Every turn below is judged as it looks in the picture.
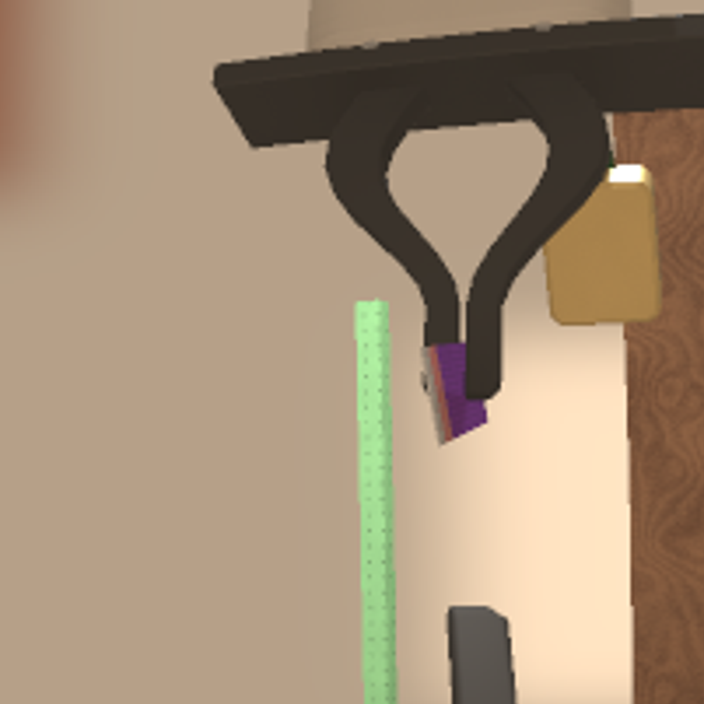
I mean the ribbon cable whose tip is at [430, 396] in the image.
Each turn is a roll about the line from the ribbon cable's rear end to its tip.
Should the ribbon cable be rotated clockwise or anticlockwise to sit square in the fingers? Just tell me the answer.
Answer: clockwise
